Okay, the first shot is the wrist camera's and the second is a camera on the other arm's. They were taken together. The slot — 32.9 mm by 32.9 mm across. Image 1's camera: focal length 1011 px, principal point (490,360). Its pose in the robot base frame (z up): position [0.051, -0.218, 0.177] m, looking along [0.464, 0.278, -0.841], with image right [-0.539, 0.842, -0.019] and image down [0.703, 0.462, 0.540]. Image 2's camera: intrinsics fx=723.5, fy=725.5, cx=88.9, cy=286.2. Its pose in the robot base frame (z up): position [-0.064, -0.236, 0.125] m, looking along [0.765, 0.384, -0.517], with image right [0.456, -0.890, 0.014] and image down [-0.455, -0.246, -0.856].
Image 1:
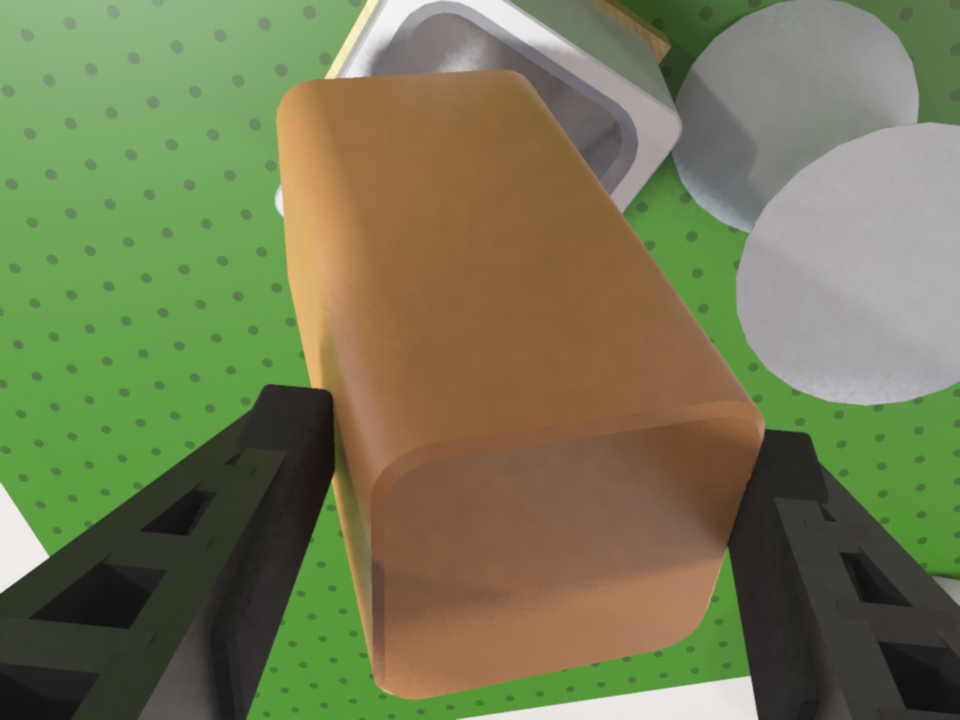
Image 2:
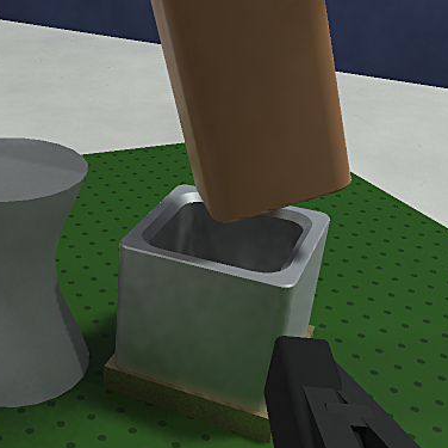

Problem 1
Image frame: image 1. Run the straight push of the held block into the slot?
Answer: Not yet. Tilt the held block's rear end 18 degrees to the left and 5 degrees toward the viewer, pivoting on its tip. Turn it 30 degrees clockwise, as seen from its rear end. Shift the held block 8 mm to the right. Then guide it straight in.
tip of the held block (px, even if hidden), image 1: (407,189)
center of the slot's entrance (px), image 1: (473,168)
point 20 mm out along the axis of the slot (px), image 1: (468,230)
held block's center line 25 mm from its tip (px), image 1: (454,302)
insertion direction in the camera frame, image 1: [0.02, -0.54, 0.84]
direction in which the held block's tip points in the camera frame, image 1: [-0.27, -0.63, 0.73]
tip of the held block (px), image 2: (268,187)
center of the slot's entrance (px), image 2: (228,228)
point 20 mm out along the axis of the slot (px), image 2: (238,153)
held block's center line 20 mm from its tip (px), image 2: (252,107)
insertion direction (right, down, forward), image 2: [-0.01, 0.86, 0.52]
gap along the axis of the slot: 12 mm
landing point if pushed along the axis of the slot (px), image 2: (262,230)
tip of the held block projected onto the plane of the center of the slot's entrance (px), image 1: (415,155)
